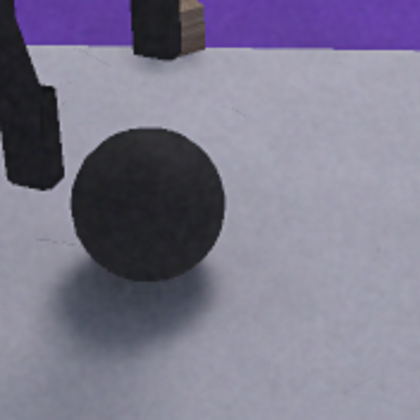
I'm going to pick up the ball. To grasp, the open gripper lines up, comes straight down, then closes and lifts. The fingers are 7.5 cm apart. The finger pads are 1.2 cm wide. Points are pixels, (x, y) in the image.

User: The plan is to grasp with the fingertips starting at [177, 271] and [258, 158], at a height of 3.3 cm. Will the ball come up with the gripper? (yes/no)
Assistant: no
